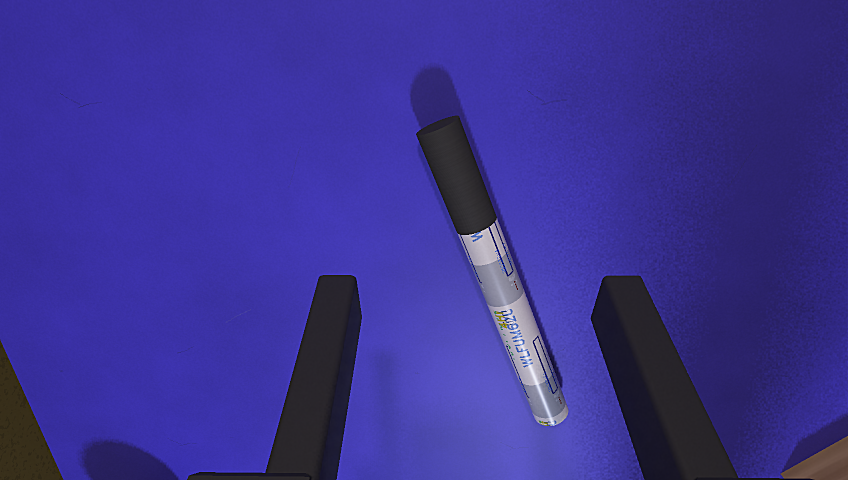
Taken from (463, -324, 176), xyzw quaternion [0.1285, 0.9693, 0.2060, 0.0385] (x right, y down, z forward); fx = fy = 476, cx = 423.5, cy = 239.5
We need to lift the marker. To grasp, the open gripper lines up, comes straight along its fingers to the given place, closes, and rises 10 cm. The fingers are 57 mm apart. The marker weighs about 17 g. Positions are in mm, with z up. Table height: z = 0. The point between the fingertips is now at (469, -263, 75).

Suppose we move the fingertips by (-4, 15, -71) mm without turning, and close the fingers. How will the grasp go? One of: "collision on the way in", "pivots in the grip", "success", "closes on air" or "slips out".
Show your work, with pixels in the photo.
Open fingertips: (407, 230) and (554, 230)
Their height above the table: 4 mm
Way in: clear.
The fingers overlap it by 14 mm from their tips.
Width at the pads: 22 mm
Once gripped, the pads press on it head-on.
Weight: about 17 g
Center of mass: (501, 287)
The pads can hold that.
Answer: success

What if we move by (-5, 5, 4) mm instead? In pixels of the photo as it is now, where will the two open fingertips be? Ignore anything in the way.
(385, 316) and (624, 316)

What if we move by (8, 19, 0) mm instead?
(353, 360) and (572, 361)
